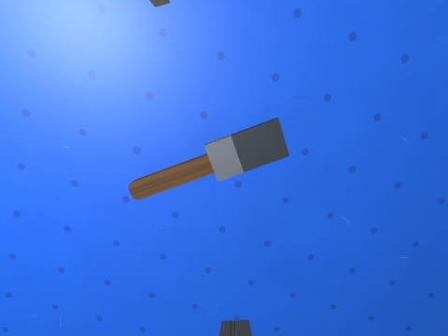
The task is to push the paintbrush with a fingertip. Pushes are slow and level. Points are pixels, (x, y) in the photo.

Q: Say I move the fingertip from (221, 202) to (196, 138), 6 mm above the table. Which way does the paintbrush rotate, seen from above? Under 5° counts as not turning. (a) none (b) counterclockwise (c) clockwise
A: c
